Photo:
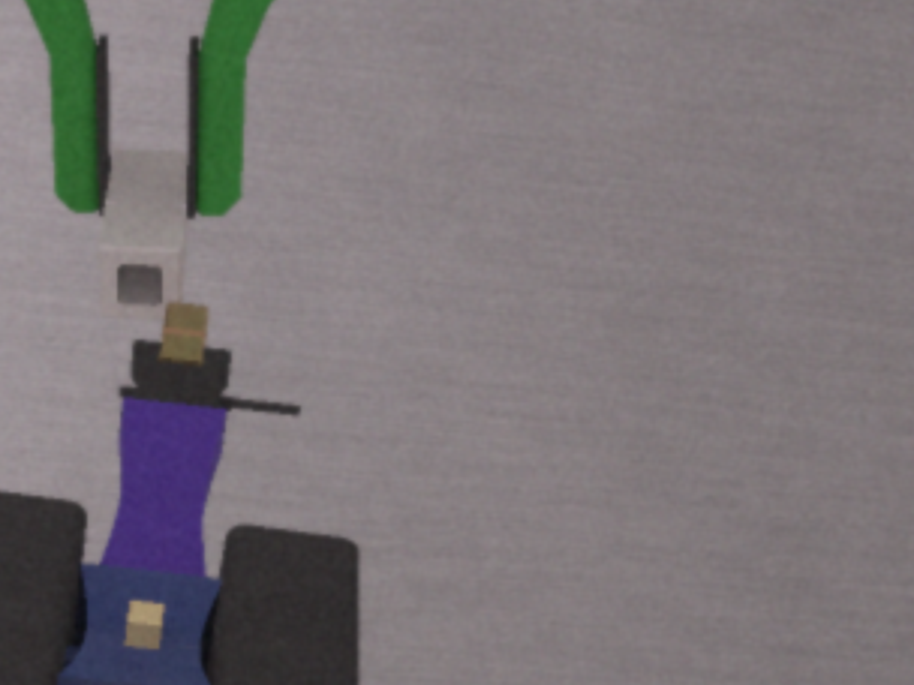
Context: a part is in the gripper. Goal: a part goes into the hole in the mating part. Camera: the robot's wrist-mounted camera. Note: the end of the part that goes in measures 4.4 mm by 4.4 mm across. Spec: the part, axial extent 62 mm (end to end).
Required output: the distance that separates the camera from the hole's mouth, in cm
17.6 cm
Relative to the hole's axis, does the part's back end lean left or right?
left
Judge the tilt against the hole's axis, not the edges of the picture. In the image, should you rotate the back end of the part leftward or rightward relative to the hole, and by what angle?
Rightward, 2°
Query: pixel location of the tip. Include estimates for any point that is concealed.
(186, 321)
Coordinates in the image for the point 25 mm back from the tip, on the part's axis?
(168, 456)
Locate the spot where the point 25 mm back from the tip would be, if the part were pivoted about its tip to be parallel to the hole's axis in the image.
(175, 463)
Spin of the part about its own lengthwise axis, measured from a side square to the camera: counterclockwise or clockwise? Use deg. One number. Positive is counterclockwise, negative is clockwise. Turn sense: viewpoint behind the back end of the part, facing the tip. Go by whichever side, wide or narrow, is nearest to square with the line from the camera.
+1
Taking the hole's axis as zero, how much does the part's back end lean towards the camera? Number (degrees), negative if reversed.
+1
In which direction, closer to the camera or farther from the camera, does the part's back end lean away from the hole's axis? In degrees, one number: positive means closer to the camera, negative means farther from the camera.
+1
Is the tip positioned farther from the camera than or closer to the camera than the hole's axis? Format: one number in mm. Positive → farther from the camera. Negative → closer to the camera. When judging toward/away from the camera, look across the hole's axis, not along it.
+2.8
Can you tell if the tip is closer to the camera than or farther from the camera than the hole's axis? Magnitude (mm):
2.8 mm farther
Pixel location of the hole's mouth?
(139, 285)
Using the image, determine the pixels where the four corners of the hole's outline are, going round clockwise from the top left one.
(116, 264), (163, 265), (162, 306), (116, 304)
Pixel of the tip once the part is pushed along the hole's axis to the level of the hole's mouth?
(186, 314)
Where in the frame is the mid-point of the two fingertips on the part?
(149, 581)
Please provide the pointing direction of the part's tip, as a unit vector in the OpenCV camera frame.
[0.07, -0.50, 0.86]
